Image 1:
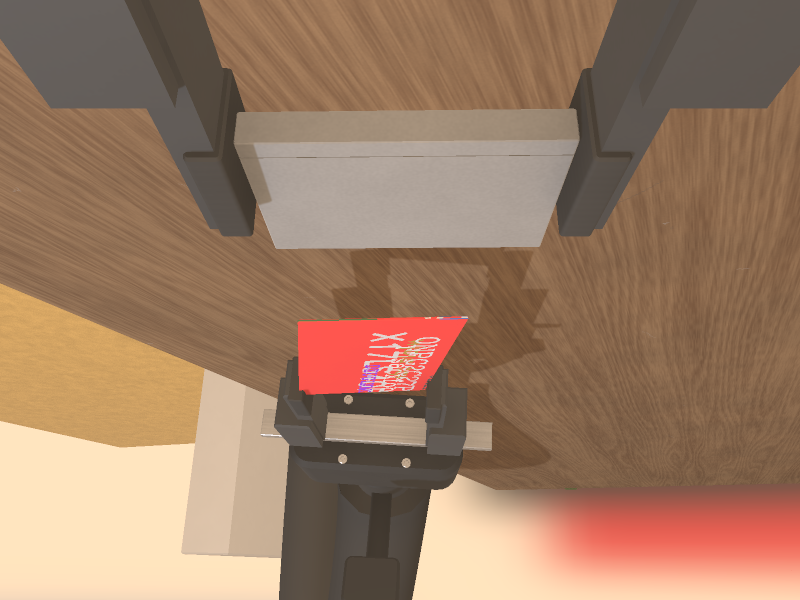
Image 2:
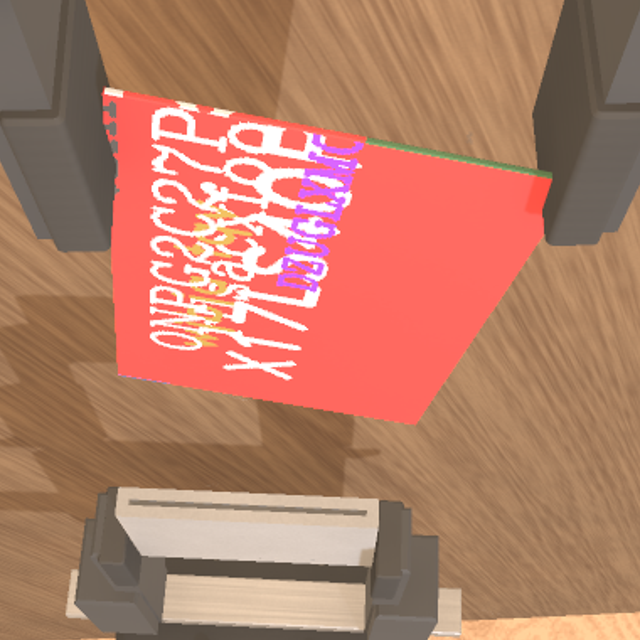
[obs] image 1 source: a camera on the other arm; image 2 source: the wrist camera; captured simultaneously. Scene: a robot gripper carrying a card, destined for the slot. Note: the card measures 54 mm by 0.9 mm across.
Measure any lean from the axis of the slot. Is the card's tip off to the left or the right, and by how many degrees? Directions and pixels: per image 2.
The left, 8.1°

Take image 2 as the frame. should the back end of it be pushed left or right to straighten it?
left

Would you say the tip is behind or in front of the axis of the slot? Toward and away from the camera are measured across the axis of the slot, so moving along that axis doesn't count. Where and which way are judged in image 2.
Behind

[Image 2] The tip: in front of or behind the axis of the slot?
Behind

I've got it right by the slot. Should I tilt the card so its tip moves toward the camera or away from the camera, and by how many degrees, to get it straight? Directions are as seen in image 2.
Tip toward the camera, 2.2°

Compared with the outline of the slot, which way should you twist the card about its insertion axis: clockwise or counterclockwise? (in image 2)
Twist it counterclockwise.

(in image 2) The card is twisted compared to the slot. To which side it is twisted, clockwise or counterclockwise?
Clockwise

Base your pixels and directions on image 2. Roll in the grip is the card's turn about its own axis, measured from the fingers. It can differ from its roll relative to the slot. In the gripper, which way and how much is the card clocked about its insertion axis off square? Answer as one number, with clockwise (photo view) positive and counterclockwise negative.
8.0°

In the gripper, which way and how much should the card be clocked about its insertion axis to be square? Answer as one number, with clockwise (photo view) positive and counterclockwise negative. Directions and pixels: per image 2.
-8.0°

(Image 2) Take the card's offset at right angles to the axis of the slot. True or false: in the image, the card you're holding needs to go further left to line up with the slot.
True

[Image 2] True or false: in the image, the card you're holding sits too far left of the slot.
False
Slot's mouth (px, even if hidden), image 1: (407, 234)
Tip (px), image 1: (384, 318)
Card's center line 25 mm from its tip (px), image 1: (376, 345)
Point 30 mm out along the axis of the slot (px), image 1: (408, 287)
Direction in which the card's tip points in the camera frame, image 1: [0.13, -0.39, -0.91]
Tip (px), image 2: (268, 398)
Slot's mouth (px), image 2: (247, 507)
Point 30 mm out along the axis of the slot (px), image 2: (238, 468)
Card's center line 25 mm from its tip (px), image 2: (284, 345)
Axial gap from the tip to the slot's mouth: 62 mm
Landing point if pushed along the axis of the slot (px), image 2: (281, 494)
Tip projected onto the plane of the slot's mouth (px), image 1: (374, 221)
